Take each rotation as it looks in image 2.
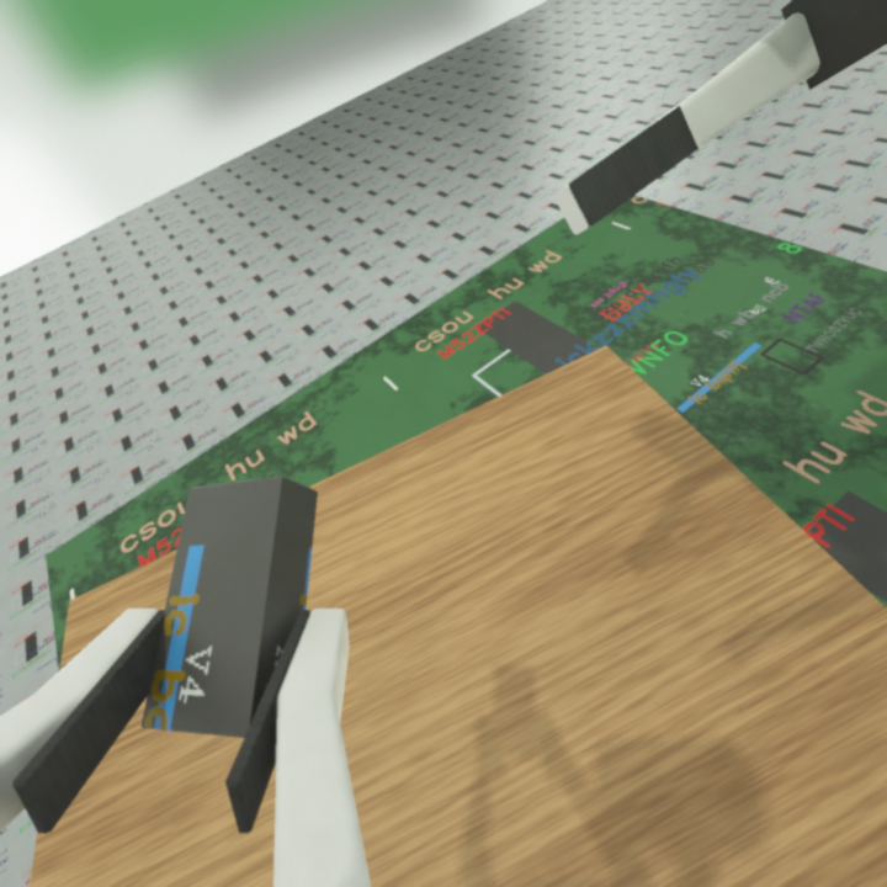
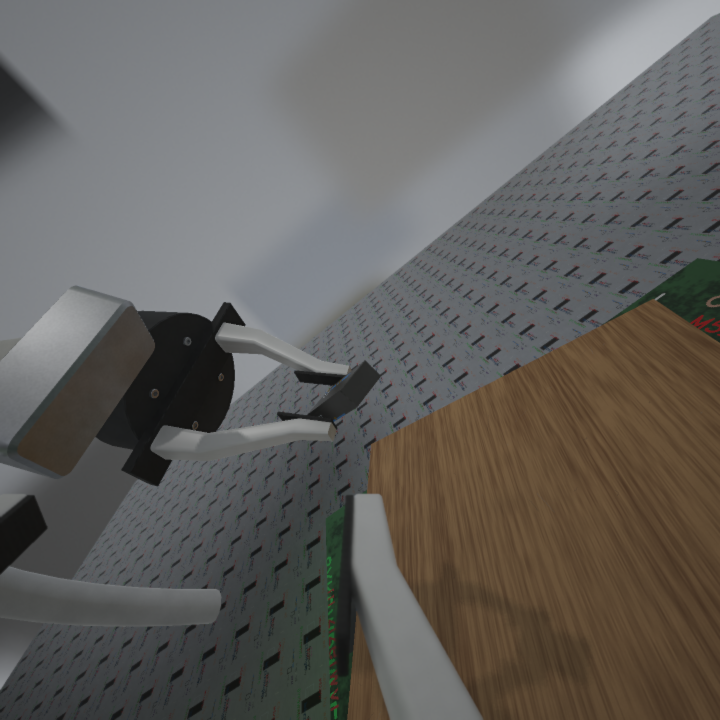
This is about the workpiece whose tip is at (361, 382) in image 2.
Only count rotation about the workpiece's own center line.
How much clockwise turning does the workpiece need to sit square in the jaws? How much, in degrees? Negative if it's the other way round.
-20
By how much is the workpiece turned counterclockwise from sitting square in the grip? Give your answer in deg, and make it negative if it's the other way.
-20
